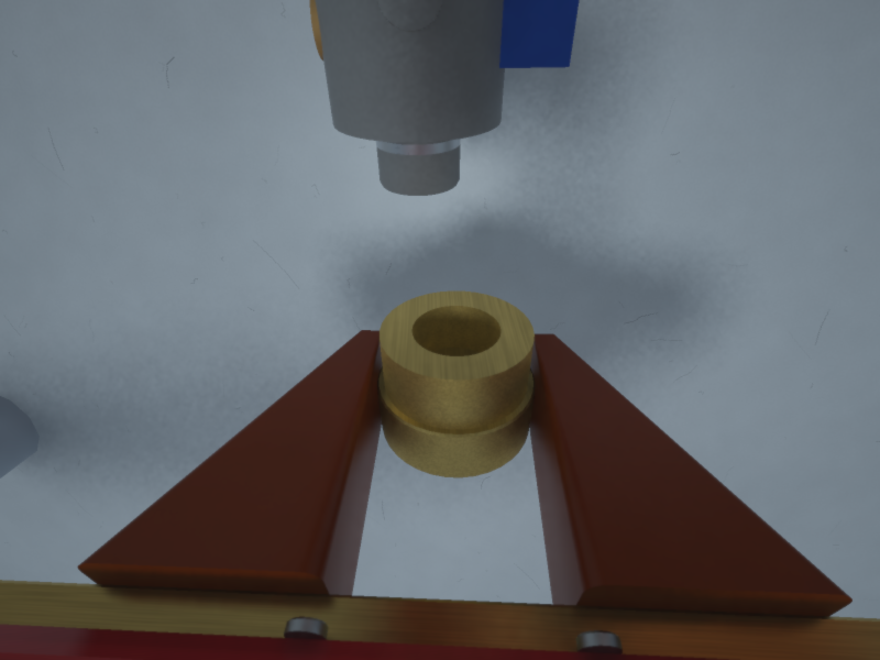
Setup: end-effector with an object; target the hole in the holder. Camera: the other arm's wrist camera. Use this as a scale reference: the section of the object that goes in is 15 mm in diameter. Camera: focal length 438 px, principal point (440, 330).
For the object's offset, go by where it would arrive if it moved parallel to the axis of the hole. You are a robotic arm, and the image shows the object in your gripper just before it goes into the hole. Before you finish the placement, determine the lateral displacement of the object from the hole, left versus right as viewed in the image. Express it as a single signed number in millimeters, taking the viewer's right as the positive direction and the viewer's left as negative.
-7 mm
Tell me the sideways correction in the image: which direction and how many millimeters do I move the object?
Right, 7 mm
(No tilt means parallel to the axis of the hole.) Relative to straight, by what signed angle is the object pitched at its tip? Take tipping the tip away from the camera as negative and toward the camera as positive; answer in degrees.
-3°
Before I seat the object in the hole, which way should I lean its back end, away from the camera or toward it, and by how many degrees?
Away from the camera, by 3 degrees.
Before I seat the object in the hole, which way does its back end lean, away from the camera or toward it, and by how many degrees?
Toward the camera, by 3 degrees.
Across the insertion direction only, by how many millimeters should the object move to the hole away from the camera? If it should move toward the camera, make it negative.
-14 mm
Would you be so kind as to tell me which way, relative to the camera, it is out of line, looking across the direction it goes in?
Away from the camera
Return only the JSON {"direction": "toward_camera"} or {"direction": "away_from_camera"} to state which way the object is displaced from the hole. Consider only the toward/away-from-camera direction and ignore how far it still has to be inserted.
{"direction": "away_from_camera"}
